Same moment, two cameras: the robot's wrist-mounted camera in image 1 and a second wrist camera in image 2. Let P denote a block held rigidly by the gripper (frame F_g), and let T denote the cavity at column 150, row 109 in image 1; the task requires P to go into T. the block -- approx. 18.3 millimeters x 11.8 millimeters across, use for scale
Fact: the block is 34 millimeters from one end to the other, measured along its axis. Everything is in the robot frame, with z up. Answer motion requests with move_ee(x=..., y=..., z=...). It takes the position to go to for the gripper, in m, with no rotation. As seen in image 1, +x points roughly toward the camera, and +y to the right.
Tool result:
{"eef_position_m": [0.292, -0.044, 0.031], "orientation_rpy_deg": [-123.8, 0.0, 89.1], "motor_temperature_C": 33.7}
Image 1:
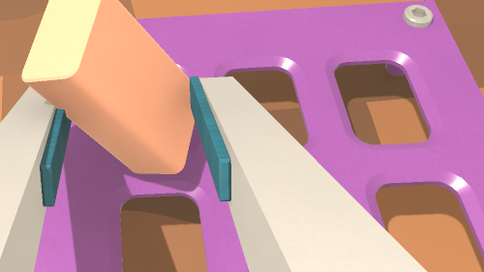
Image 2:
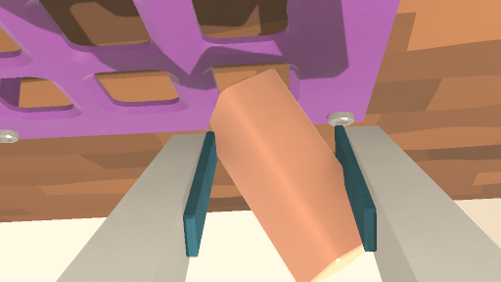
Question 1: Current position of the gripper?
[0.292, -0.044, 0.031]
